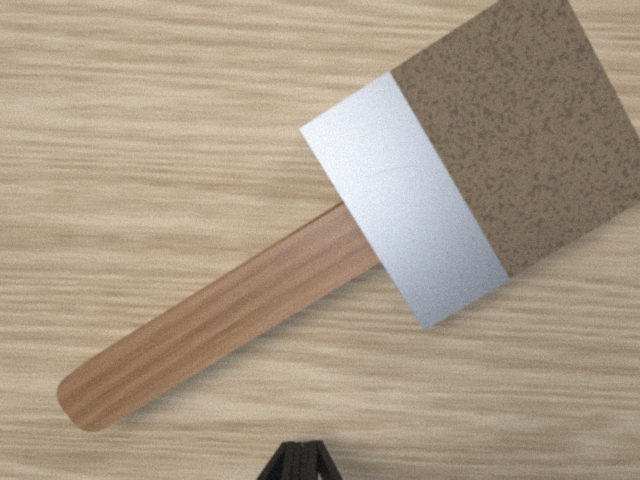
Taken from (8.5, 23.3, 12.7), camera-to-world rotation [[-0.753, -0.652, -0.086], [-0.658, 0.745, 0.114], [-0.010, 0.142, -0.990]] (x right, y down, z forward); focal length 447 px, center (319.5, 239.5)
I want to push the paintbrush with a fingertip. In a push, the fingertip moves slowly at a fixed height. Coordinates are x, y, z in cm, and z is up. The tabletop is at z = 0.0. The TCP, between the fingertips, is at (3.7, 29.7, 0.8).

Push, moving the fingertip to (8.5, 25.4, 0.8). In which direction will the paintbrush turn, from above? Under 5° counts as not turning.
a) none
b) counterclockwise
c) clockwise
c

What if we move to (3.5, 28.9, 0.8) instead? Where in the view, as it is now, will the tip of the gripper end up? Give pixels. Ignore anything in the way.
(326, 439)
